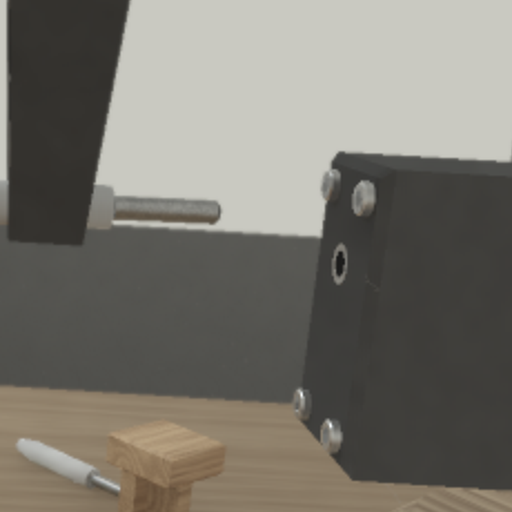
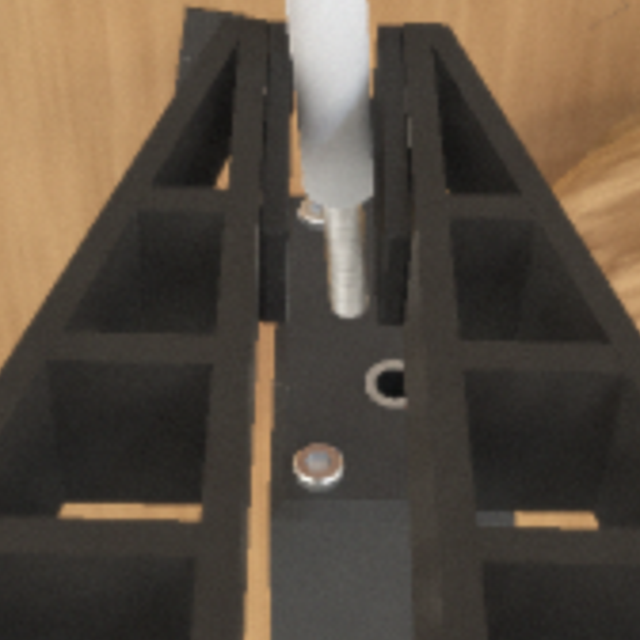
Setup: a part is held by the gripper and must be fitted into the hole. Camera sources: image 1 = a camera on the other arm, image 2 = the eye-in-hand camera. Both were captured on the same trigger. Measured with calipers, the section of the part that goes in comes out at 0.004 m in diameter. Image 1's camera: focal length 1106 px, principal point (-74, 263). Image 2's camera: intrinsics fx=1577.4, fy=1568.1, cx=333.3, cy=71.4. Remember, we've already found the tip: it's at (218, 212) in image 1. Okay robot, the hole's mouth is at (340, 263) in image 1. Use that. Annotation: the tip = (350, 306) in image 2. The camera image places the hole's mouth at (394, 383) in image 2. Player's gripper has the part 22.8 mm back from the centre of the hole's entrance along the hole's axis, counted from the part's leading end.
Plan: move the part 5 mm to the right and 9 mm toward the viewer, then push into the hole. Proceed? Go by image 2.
Not yet. That move goes the wrong way. Tilt the part's tail end 4 degrees to the right, pivoting on its tip. Shift the part 5 mm to the right and 9 mm away from the viewer. Then push it straight in.
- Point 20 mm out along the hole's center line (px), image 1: (222, 256)
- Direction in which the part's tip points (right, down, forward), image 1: [1.00, 0.04, 0.05]
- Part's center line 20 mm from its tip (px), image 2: (339, 167)
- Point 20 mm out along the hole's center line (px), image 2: (401, 267)
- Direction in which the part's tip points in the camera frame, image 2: [0.06, 0.77, 0.64]
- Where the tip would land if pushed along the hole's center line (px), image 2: (346, 441)
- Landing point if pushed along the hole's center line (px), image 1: (358, 220)
